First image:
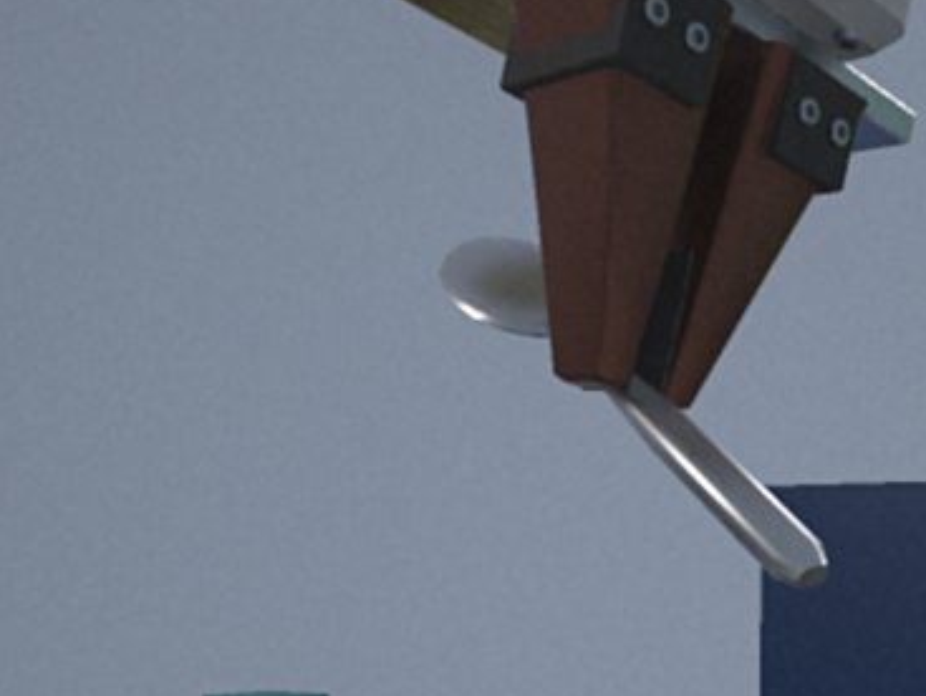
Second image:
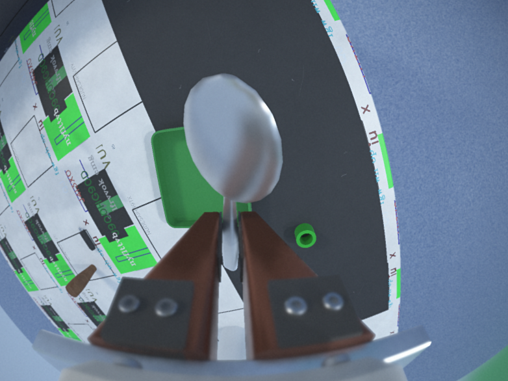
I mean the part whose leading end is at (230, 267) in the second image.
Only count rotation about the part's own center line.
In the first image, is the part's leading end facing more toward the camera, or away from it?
toward
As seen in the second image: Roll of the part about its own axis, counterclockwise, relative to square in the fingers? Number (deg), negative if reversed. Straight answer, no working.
-31
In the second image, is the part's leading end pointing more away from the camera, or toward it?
away
